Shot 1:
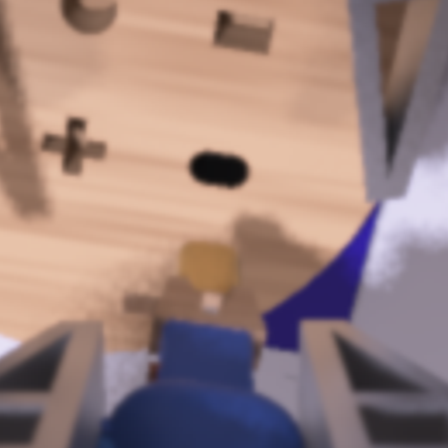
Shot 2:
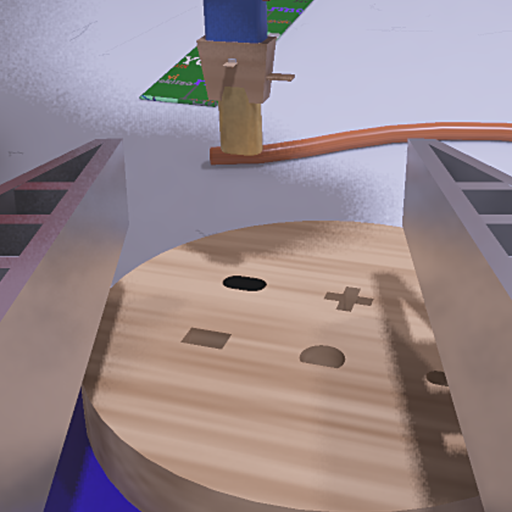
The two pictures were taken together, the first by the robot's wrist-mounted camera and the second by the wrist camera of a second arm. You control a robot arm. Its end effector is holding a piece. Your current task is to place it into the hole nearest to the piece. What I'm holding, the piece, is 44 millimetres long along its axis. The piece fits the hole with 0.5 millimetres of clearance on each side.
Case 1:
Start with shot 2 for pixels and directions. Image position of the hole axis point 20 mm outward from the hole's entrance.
(242, 180)
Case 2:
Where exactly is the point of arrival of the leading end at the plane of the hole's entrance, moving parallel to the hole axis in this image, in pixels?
(244, 288)
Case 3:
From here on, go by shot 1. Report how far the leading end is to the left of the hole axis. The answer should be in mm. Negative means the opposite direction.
+0.5
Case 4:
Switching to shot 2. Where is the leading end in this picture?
(241, 150)
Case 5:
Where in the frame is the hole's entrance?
(244, 283)
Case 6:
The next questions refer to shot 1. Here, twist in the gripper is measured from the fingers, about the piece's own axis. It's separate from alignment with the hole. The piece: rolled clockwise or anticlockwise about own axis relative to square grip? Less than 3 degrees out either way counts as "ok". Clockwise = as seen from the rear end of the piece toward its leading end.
clockwise
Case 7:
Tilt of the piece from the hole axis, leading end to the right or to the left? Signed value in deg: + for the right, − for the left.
-1
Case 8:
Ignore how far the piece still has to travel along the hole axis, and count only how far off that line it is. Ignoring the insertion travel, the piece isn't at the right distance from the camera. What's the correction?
Move it farther from the camera.
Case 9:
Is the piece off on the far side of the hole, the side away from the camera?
No
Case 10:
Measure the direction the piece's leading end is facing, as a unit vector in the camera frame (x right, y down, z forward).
[0.02, -0.57, 0.82]
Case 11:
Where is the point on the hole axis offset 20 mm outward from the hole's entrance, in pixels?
(214, 245)
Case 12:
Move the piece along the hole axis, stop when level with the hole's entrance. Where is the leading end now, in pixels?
(216, 156)
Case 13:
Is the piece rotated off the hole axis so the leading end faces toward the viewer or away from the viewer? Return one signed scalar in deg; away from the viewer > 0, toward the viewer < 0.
+2
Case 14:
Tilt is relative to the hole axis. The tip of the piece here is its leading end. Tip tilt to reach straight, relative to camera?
2° toward the camera.
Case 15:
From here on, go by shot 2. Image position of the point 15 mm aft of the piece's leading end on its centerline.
(237, 62)
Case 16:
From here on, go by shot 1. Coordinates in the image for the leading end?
(209, 257)
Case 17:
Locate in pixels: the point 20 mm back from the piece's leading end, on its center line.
(206, 349)
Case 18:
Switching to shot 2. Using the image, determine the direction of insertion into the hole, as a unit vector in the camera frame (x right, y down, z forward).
[0.01, 0.92, 0.39]
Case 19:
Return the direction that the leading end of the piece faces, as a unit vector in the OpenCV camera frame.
[0.03, 0.91, 0.42]
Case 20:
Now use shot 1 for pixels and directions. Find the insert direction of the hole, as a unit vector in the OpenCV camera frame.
[0.04, -0.59, 0.80]
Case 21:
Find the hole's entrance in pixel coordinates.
(219, 169)
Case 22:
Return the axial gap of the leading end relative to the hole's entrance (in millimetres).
26.1
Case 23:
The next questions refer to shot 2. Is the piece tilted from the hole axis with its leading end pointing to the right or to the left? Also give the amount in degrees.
1 degree right
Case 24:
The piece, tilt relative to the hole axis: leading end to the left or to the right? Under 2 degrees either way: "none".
none
